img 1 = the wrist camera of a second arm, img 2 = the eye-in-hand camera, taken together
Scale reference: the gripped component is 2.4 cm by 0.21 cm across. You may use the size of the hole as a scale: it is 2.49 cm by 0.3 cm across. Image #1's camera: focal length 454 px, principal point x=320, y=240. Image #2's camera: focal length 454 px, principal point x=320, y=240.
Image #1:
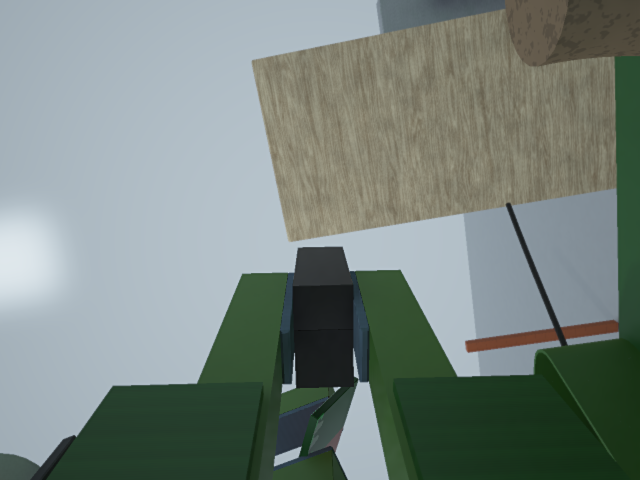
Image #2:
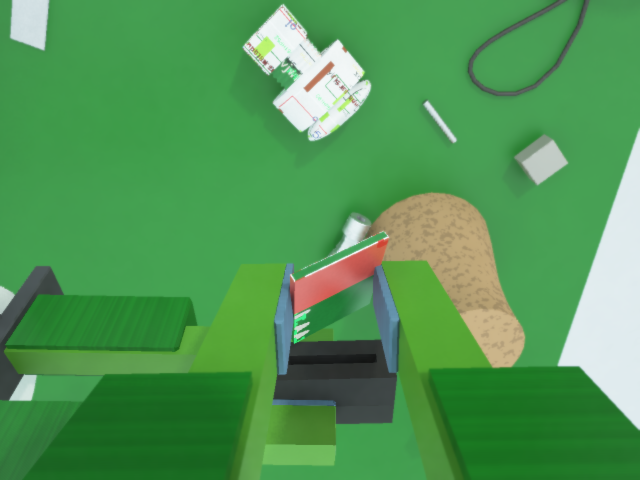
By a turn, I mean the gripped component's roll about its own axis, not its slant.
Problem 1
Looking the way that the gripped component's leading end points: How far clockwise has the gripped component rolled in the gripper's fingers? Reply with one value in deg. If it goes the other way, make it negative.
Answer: -30

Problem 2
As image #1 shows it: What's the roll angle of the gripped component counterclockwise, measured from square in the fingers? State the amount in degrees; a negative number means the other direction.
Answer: -30

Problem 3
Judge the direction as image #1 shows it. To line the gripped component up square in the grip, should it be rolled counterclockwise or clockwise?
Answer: counterclockwise

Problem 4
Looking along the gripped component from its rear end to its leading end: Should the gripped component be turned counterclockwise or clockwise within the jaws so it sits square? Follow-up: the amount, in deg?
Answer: 30° clockwise

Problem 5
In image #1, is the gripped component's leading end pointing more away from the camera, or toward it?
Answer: toward

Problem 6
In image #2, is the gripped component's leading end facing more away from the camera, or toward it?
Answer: away
